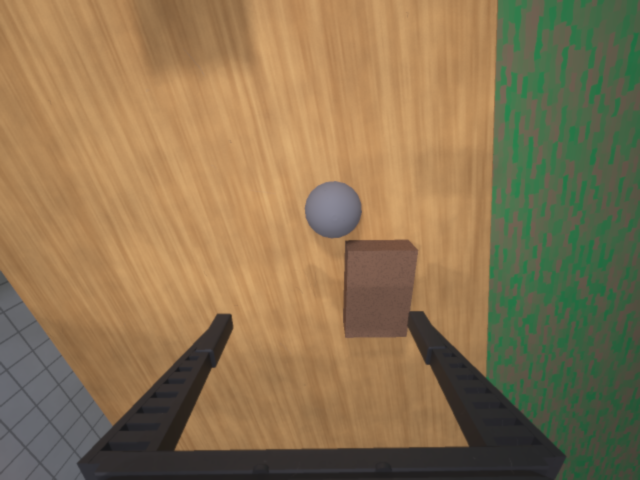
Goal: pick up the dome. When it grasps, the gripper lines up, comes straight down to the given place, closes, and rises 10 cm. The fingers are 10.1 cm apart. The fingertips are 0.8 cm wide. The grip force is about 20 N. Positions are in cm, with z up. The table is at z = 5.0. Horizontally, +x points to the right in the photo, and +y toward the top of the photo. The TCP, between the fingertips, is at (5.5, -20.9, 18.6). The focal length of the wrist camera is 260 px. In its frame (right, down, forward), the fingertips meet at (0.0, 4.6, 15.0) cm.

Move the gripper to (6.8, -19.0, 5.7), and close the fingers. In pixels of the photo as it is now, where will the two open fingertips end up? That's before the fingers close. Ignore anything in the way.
(282, 223) and (382, 222)

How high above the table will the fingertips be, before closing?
0.7 cm

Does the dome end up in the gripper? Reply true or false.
true
